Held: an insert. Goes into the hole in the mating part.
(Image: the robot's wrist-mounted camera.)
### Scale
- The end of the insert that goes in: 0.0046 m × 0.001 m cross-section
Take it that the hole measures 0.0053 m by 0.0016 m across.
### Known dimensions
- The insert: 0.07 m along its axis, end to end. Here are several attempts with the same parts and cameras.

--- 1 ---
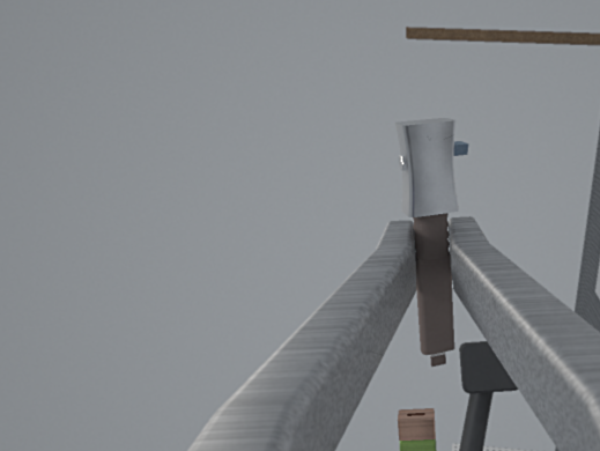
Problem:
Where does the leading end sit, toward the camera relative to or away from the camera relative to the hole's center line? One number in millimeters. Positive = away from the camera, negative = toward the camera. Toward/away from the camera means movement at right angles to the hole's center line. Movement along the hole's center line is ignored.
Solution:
7
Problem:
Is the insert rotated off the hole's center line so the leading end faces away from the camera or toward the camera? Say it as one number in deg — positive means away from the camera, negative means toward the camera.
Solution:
8

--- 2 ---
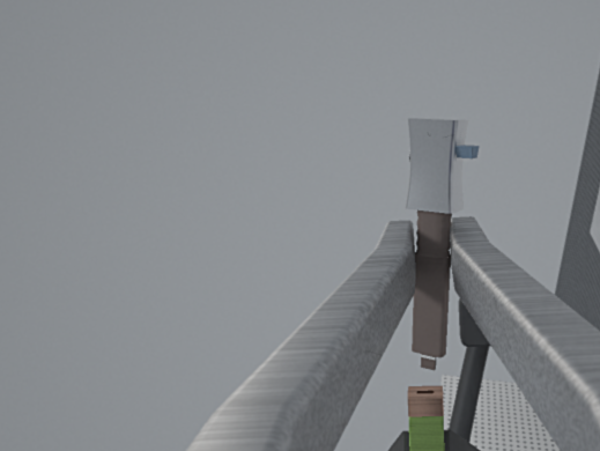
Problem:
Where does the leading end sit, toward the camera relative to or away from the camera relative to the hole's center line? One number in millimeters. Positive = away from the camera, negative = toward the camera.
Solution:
-1
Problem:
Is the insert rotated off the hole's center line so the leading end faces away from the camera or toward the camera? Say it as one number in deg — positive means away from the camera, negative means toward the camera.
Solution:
-4

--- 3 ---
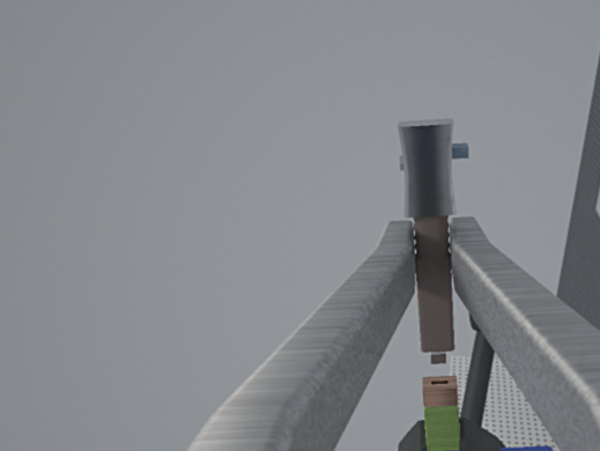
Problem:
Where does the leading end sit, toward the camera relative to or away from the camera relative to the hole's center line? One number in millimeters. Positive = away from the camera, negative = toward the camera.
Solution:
0
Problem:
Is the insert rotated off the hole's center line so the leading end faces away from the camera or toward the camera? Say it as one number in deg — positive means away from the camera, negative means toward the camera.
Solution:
0

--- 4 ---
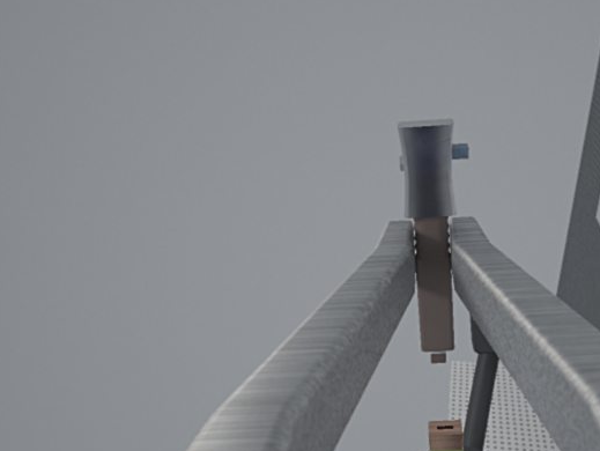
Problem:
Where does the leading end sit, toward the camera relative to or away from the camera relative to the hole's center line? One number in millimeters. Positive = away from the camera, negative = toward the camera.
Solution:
1
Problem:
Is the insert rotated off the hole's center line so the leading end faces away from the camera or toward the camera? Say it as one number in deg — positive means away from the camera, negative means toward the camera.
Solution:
0

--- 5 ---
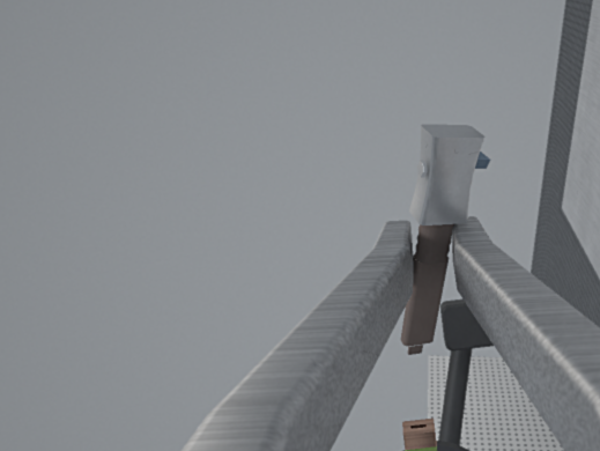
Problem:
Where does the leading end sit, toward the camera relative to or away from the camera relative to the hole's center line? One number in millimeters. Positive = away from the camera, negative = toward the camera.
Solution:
-1
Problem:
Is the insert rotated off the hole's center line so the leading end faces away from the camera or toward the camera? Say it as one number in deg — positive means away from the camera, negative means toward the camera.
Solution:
9

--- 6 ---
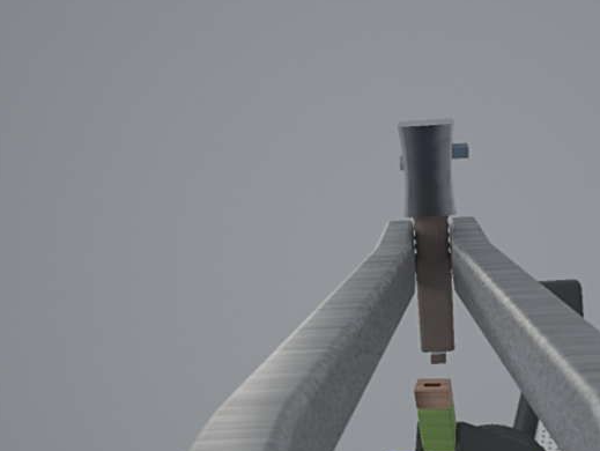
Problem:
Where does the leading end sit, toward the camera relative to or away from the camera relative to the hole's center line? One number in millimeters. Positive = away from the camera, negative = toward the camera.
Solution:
-1
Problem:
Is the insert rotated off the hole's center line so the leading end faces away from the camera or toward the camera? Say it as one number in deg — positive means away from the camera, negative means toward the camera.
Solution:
1

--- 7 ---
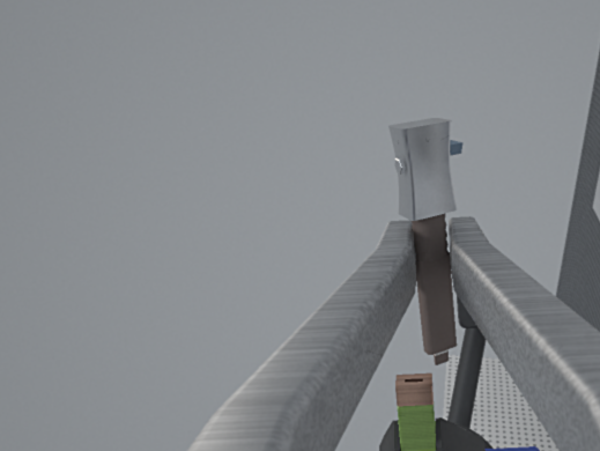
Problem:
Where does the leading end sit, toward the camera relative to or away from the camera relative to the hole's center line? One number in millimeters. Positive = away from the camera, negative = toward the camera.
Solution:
7
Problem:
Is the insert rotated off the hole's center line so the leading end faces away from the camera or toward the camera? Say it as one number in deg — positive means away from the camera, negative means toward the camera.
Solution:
0
